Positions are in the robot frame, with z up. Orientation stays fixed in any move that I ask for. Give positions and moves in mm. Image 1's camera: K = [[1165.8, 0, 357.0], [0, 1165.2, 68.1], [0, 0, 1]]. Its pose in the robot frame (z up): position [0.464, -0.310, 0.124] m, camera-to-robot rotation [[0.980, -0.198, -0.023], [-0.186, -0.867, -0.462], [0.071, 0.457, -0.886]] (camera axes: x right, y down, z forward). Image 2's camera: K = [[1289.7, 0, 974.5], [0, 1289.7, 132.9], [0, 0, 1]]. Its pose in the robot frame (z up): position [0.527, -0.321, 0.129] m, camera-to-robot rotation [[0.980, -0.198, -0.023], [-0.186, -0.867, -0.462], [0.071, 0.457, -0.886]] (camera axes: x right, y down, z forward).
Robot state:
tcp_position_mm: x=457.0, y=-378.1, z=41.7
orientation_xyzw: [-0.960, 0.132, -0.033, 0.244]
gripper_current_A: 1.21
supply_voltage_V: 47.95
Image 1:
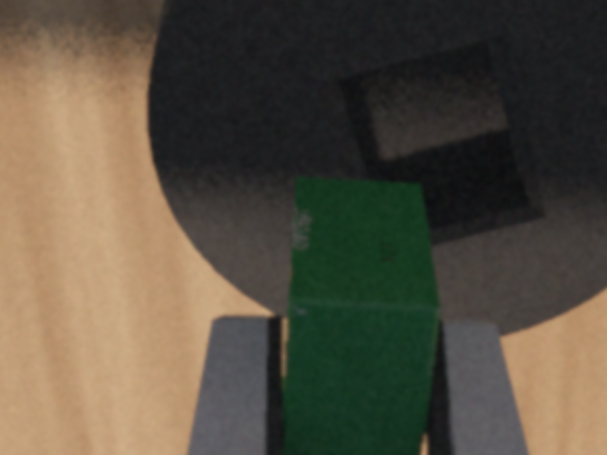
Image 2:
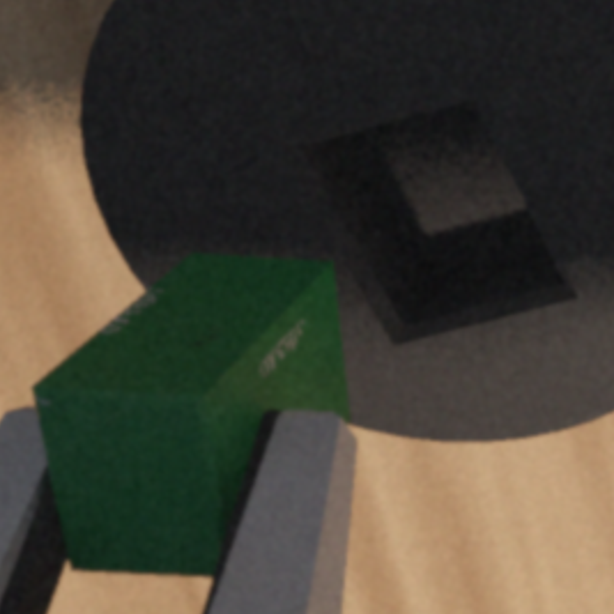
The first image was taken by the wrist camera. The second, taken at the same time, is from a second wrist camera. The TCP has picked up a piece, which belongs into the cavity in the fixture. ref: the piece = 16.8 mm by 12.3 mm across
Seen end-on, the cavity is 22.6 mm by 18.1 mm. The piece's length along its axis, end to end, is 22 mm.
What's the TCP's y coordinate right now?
-378.1 mm
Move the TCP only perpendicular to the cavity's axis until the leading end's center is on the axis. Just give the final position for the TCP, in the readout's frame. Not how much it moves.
x=467.7, y=-377.3, z=41.7
